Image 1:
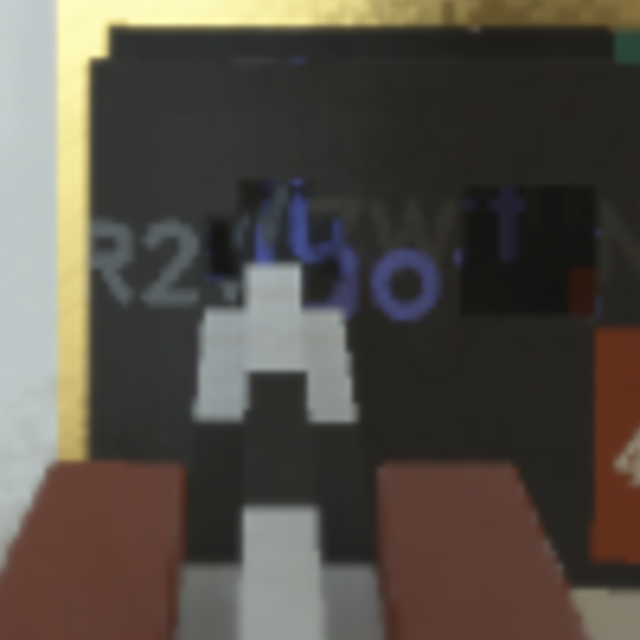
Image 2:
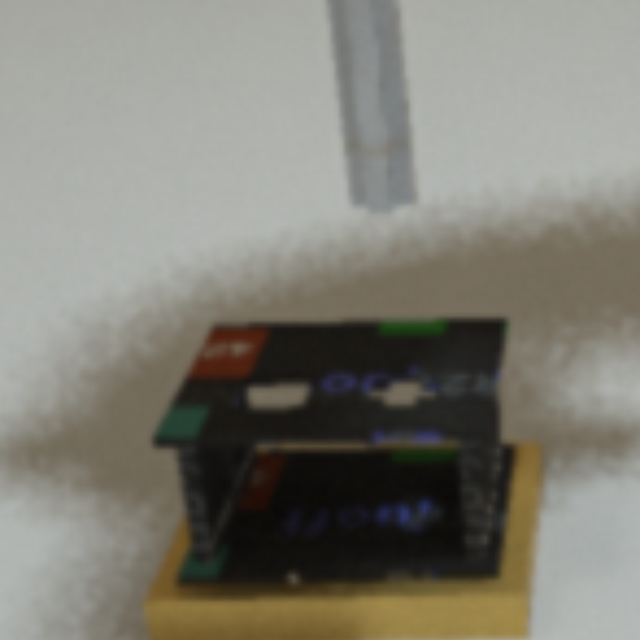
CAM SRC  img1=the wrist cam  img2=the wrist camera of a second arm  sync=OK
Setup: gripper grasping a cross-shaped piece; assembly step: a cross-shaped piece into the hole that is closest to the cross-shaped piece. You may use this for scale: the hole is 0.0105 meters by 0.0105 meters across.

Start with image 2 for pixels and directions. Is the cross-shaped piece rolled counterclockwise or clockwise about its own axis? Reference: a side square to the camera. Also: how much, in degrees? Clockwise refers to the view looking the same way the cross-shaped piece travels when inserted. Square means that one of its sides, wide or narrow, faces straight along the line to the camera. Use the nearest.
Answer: Hard to tell from this view: probably between 23.0° clockwise and 9.0° counterclockwise. A closer look or another angle would help.
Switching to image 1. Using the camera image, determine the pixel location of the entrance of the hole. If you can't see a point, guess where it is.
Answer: (274, 252)
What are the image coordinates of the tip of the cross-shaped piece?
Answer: (272, 334)
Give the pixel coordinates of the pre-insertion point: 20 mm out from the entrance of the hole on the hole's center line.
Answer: (273, 305)
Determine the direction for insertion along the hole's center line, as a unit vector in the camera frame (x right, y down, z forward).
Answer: [0.00, -0.09, 1.00]
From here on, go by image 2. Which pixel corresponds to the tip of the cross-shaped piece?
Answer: (384, 202)
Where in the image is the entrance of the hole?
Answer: (402, 388)
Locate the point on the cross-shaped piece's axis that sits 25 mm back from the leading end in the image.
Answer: (366, 30)
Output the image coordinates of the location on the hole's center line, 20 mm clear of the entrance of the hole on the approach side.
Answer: (390, 266)
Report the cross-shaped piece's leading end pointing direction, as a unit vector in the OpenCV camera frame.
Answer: [0.03, 0.90, 0.44]
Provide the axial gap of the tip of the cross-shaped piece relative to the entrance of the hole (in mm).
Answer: 30 mm
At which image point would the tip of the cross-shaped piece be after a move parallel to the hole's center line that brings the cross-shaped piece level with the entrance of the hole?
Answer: (402, 388)
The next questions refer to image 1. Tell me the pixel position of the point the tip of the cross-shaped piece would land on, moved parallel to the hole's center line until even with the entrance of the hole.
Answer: (274, 252)
